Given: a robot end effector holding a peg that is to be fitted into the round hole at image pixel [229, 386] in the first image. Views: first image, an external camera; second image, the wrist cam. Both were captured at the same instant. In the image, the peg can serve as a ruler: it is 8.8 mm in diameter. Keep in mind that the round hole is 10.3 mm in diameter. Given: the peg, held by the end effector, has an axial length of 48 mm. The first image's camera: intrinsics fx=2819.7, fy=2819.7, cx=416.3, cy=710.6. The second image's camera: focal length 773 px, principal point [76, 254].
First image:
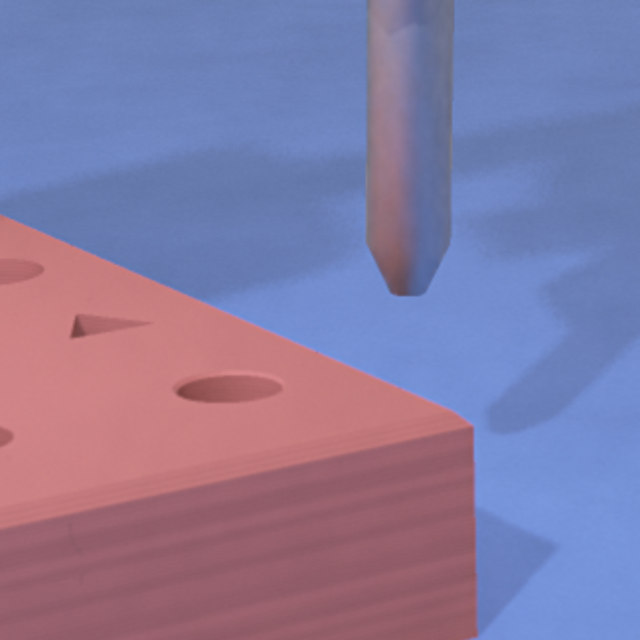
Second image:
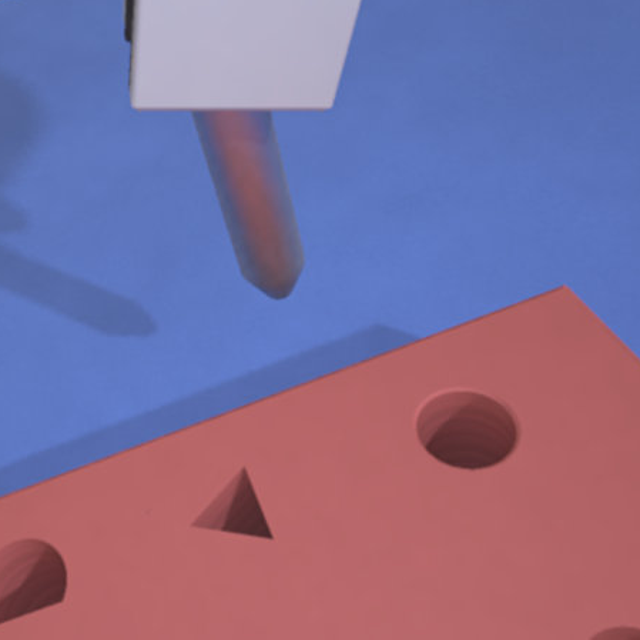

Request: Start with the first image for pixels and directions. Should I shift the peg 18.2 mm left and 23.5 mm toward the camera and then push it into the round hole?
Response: Not yet. Tilt the peg's upper end 2° left, pivoting on its leading end. Then make that move, and slide it straight in.
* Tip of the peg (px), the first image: [407, 292]
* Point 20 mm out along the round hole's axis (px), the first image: [218, 181]
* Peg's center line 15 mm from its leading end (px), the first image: [409, 148]
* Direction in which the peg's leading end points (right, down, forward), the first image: [-0.01, 0.92, 0.38]
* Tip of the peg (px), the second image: [279, 289]
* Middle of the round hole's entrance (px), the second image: [464, 426]
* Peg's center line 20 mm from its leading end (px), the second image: [249, 179]
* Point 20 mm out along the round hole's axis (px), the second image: [458, 314]
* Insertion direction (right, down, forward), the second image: [0.35, 0.69, 0.63]
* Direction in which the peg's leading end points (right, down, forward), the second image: [0.35, 0.71, 0.61]
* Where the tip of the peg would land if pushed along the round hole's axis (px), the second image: [282, 301]
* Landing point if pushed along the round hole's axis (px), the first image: [408, 315]
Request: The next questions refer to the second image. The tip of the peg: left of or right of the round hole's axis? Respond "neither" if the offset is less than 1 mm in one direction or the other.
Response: Left
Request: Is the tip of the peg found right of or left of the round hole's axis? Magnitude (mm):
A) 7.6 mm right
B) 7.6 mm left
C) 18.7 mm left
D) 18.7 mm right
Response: C
